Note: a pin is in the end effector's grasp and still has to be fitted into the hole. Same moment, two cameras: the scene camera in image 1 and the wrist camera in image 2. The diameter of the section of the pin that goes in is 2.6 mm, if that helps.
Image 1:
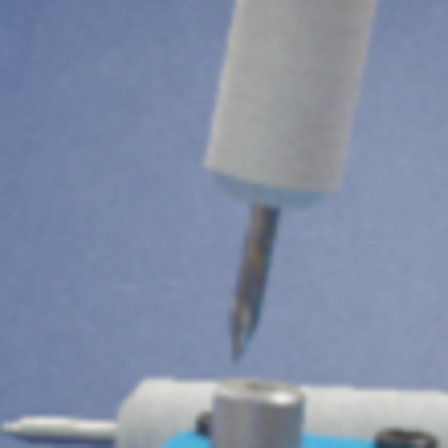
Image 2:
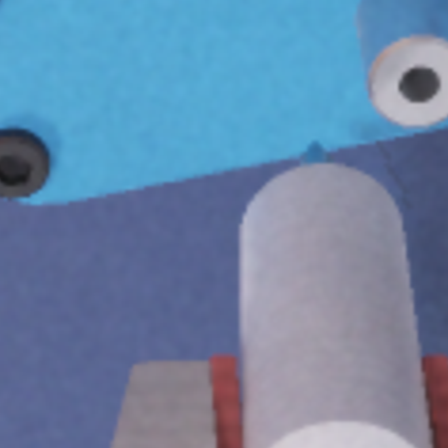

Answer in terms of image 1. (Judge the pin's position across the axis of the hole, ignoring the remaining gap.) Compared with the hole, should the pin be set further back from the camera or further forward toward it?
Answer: Further forward
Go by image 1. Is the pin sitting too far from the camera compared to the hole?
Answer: Yes
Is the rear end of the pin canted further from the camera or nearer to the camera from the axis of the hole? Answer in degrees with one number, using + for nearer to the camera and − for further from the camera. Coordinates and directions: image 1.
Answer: -0.7
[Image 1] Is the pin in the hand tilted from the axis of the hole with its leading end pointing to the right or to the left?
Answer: left
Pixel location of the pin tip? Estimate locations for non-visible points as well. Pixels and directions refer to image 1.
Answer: [235, 364]
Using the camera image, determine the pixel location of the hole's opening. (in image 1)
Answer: [260, 387]
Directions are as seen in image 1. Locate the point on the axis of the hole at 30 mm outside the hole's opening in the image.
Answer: [291, 26]
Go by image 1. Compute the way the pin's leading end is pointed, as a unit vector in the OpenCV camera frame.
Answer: [-0.18, 0.95, 0.26]
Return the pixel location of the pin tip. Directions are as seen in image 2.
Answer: [314, 142]
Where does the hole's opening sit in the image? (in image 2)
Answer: [419, 84]
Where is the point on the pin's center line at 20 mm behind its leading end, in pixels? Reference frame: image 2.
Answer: [323, 261]
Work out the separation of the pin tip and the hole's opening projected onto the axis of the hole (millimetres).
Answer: 0
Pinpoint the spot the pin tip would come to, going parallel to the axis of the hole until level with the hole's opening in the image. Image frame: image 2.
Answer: [314, 141]
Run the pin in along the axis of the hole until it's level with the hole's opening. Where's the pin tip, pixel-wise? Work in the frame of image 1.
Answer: [235, 366]
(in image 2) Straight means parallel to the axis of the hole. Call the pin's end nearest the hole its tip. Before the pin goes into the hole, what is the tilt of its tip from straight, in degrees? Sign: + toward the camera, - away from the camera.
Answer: -6.1°
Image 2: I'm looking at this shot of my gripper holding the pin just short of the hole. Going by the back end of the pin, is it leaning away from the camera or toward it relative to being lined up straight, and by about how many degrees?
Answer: Toward the camera, 6.1°
